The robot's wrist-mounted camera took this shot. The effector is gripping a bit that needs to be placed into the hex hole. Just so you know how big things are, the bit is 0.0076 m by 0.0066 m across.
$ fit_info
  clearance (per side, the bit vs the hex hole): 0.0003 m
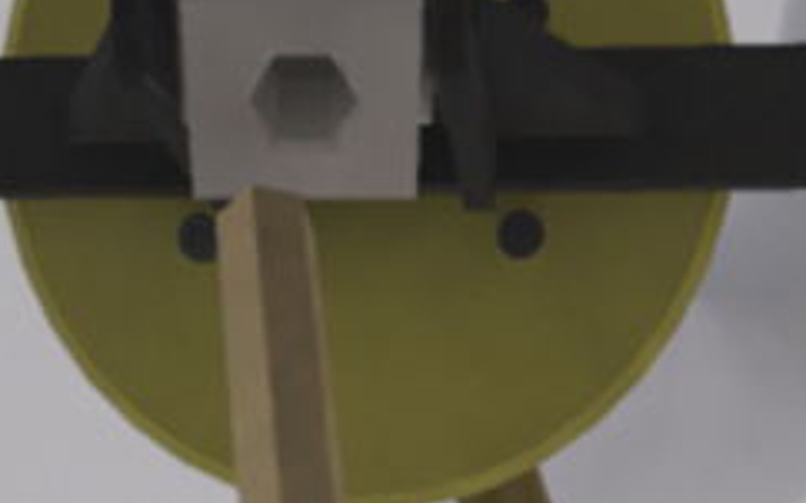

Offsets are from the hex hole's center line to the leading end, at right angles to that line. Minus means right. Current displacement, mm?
2.6 mm
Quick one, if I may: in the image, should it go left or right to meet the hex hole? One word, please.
right
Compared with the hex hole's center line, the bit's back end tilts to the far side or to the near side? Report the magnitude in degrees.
2.0° to the far side
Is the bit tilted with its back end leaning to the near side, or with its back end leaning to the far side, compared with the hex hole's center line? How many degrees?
2.0° to the far side
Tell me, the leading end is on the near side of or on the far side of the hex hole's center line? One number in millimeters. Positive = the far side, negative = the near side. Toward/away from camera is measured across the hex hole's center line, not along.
6.9
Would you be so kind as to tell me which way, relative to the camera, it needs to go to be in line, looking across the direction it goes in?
Toward the camera
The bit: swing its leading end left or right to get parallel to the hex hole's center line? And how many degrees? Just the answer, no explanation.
4.9° right
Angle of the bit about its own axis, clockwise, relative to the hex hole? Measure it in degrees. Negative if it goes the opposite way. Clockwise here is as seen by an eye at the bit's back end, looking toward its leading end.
15.9
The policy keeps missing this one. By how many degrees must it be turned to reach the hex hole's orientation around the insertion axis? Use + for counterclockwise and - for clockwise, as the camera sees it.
15.9°
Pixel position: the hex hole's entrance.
(303,103)
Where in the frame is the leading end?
(264,221)
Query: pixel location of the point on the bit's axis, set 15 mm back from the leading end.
(277,357)
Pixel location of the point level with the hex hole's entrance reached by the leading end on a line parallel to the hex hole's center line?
(266,183)
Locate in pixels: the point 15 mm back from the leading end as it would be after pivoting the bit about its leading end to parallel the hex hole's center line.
(259,351)
